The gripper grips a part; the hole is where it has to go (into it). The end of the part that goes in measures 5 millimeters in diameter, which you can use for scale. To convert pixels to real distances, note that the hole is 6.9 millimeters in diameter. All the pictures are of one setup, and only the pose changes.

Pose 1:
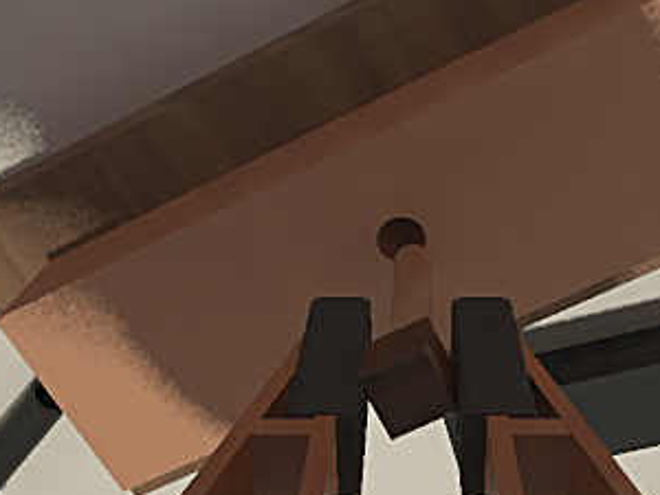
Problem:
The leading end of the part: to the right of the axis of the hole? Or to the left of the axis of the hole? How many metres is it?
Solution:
Right, 0.0016 m
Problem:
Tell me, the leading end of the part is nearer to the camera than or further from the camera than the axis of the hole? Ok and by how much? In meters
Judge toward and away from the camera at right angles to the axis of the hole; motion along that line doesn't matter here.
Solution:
Further, 0.0031 m
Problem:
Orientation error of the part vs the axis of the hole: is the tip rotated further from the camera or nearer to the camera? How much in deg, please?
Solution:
Further, 4.3°

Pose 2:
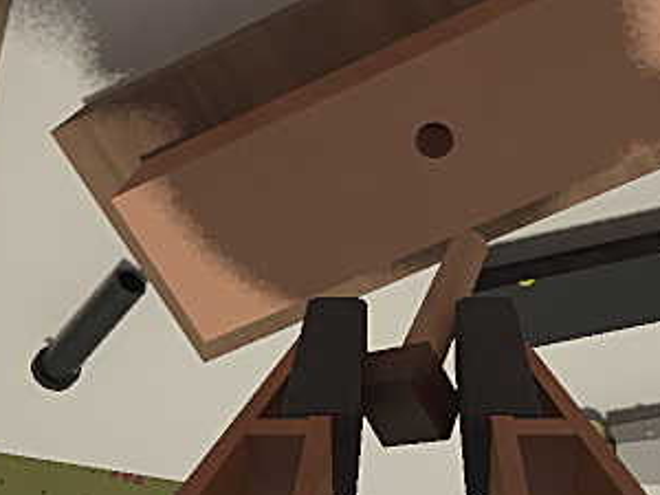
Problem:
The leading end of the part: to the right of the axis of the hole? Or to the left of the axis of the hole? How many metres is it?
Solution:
Right, 0.0035 m
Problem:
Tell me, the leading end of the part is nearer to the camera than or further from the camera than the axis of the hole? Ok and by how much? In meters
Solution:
Further, 0.0032 m
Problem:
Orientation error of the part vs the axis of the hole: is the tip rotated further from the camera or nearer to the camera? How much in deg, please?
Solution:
Nearer, 4.1°

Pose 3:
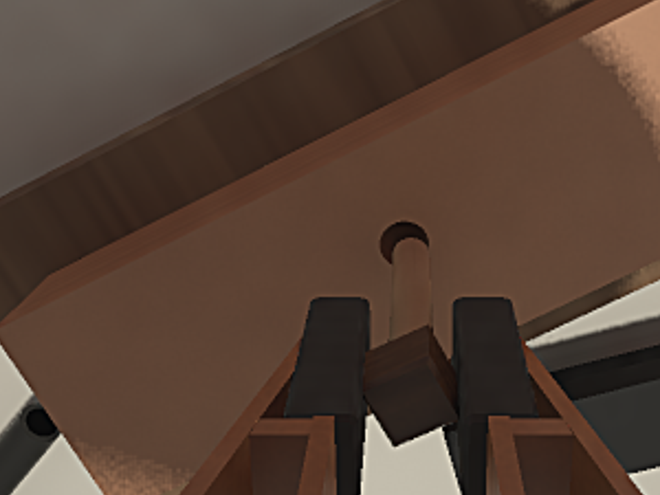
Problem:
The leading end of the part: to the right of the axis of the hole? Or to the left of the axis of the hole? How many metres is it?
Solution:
Right, 0.0009 m
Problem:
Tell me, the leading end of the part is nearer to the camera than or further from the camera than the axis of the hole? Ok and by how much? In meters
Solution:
Further, 0.0013 m
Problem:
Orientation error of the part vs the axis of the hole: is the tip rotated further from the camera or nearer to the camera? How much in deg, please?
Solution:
Nearer, 3.8°
